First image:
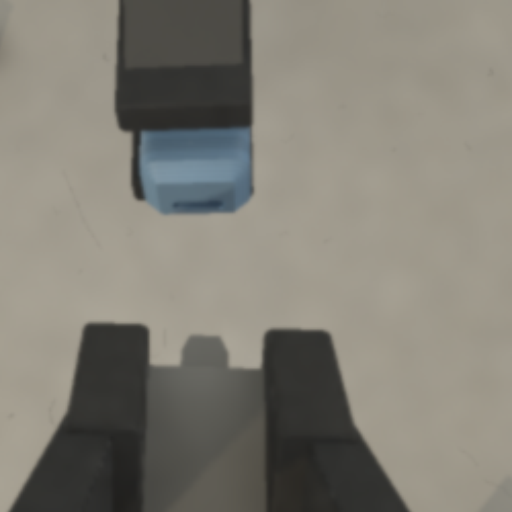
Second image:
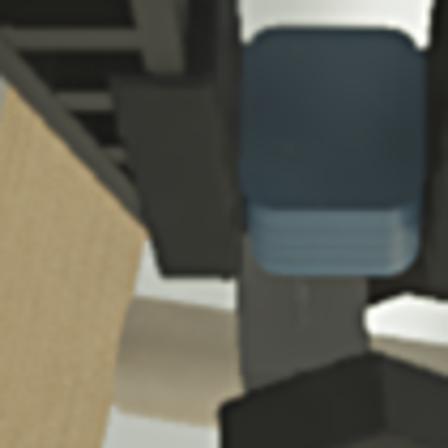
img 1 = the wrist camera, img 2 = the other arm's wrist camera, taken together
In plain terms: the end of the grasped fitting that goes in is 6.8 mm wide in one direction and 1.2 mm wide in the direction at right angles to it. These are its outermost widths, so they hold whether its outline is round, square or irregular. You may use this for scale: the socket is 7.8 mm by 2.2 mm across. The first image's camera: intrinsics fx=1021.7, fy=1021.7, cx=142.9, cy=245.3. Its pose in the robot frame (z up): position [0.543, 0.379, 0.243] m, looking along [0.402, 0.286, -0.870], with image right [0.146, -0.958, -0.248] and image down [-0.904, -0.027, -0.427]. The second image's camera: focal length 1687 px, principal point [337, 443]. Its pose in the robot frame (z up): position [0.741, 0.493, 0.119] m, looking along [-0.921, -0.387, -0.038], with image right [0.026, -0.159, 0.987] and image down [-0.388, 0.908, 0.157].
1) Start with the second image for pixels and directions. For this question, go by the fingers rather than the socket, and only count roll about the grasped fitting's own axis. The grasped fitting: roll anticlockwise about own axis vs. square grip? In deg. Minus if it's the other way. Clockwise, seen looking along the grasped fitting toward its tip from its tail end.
0.0
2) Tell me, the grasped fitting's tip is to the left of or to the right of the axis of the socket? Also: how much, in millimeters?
1.6 mm left
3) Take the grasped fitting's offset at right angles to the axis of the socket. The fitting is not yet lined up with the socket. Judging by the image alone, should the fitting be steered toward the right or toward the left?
Toward the right
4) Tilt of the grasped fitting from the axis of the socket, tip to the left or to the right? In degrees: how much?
0.1 degrees right
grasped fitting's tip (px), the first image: [204, 336]
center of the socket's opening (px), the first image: [198, 205]
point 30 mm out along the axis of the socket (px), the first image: [198, 393]
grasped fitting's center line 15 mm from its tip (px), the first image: [203, 437]
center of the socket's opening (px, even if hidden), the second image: [310, 195]
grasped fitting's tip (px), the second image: [299, 273]
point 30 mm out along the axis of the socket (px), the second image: [317, 311]
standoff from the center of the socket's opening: 20.9 mm
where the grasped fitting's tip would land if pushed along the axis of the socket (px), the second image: [292, 187]
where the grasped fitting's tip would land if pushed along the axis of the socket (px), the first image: [204, 210]
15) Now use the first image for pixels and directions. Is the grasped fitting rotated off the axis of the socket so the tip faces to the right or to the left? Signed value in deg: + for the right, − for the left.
0.9
